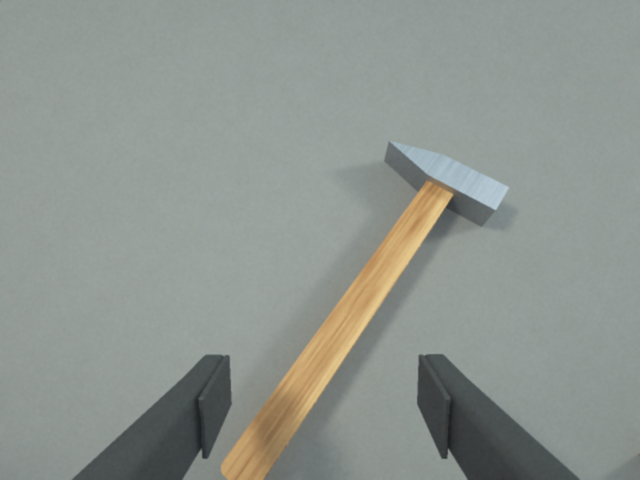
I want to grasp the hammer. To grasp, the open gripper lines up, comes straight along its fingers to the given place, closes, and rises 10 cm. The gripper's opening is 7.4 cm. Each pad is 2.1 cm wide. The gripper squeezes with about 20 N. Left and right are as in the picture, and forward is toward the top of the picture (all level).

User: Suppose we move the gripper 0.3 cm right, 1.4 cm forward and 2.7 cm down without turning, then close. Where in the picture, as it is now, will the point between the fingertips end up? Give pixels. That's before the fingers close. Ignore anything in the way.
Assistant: [329, 353]

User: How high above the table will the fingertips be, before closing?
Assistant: 1.7 cm

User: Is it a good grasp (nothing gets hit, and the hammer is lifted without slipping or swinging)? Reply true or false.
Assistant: false
